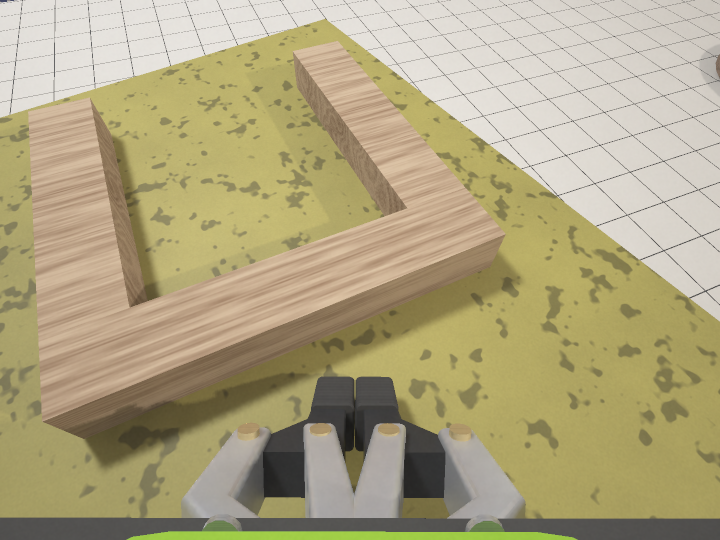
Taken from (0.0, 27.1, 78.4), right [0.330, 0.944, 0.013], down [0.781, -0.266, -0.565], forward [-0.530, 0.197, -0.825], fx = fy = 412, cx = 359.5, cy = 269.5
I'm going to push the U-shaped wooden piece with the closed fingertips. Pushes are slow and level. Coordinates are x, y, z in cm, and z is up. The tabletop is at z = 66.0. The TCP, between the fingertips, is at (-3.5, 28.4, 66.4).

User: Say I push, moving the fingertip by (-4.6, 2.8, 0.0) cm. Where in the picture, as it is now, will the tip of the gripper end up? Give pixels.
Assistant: (386, 253)

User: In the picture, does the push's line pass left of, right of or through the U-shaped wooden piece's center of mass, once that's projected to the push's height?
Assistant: Right of it

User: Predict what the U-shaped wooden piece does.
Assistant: It slides, and turns counterclockwise by about 15° (seen from above).

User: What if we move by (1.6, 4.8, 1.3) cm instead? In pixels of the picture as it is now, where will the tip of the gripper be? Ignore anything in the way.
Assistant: (543, 380)

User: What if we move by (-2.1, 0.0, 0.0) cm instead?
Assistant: (333, 335)

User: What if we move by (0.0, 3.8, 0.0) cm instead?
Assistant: (471, 357)
